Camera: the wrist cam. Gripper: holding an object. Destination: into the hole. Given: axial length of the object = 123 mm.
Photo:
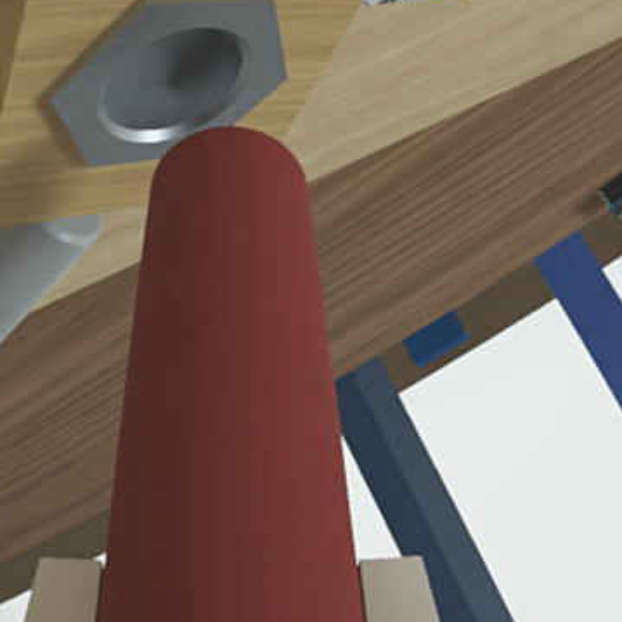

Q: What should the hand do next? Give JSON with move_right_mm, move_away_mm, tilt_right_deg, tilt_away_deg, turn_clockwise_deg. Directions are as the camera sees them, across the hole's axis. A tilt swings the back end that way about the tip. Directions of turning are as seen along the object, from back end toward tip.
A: {"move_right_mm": 0.4, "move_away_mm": 0.1, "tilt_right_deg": 14, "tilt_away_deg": 32, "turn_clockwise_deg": 0}
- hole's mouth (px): (177, 88)
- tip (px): (229, 195)
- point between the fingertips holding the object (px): (230, 580)
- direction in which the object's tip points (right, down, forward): [-0.01, -0.56, 0.83]
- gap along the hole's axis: 32.8 mm
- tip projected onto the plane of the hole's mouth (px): (175, 88)
